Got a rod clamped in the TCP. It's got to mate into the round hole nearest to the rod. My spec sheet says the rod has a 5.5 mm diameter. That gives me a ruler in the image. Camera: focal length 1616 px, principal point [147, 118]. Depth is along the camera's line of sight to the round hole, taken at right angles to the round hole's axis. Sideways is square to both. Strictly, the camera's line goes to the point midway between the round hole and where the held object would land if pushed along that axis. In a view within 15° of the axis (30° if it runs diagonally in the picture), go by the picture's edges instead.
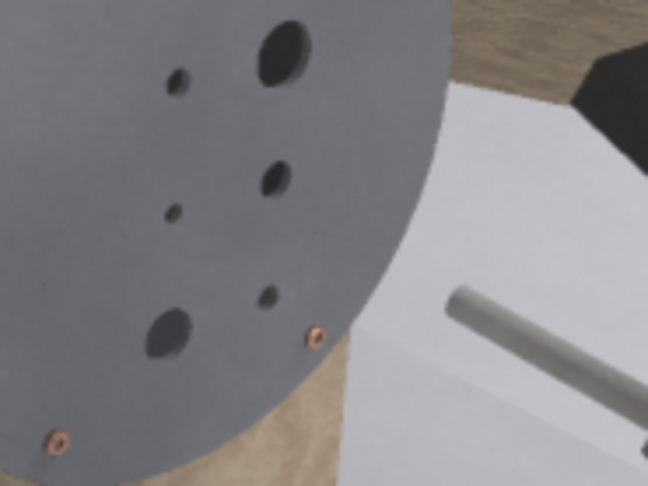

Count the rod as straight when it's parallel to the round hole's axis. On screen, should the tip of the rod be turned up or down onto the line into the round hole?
down
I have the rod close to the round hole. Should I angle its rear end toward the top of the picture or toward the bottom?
Top
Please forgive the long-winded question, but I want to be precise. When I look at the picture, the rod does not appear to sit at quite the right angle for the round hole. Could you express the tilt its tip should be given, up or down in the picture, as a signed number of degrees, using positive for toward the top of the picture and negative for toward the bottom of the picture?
-1.9°
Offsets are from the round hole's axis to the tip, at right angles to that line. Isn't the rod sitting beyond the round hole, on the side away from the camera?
Yes
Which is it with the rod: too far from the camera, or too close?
Too far from the camera, 2.5 mm.
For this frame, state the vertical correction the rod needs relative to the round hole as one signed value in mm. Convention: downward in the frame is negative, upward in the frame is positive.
+4.1 mm
